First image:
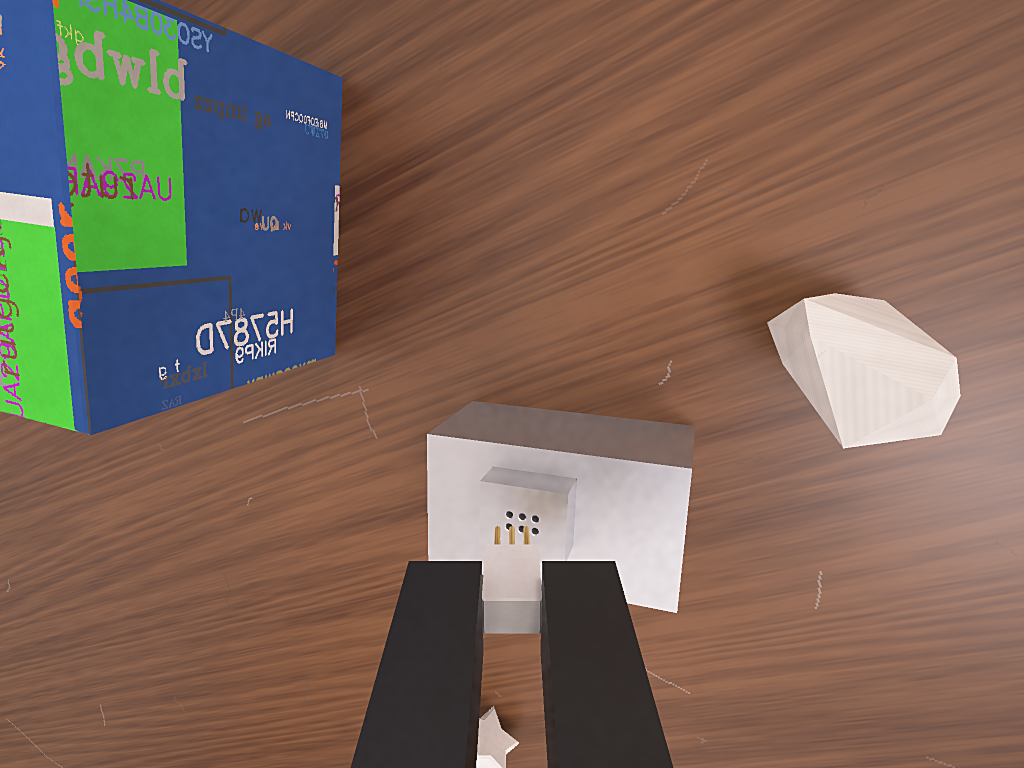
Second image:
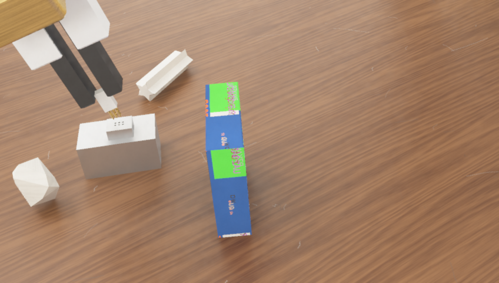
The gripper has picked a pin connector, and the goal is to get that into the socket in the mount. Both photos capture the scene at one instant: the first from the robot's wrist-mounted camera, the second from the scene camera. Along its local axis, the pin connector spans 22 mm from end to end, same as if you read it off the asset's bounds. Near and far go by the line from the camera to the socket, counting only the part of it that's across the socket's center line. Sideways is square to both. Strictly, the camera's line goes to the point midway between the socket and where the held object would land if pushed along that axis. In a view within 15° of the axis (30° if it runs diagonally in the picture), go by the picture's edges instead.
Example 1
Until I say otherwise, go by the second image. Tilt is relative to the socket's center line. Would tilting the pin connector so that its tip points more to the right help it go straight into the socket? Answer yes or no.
no
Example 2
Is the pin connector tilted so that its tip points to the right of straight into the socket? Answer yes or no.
yes
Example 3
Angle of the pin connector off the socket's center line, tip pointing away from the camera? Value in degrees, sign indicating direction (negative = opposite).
-6
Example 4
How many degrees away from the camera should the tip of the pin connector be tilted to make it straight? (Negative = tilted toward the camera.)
6°
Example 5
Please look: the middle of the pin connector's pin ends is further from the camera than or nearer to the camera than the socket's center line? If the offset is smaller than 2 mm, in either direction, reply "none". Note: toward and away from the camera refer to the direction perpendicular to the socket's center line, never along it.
none
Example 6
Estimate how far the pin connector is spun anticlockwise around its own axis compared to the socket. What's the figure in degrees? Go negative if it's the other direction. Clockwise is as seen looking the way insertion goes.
1
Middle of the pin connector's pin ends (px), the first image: [511, 534]
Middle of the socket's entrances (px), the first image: [521, 523]
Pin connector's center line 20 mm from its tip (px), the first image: [511, 607]
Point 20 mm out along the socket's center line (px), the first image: [485, 579]
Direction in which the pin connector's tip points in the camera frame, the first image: [0.00, -0.30, 0.95]
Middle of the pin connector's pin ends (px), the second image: [117, 116]
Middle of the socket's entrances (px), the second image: [119, 123]
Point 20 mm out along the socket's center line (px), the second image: [112, 98]
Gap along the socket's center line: 6.2 mm
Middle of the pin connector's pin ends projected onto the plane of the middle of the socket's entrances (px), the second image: [119, 124]
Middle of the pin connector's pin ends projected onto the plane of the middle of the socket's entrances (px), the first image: [521, 519]
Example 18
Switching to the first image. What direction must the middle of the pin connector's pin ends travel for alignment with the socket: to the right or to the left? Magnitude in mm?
Right, 0.4 mm
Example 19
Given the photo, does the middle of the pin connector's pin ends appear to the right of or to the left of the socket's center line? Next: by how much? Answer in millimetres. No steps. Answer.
Left, 0.4 mm
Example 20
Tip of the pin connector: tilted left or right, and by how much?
Left by 17°
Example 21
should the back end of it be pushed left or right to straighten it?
left
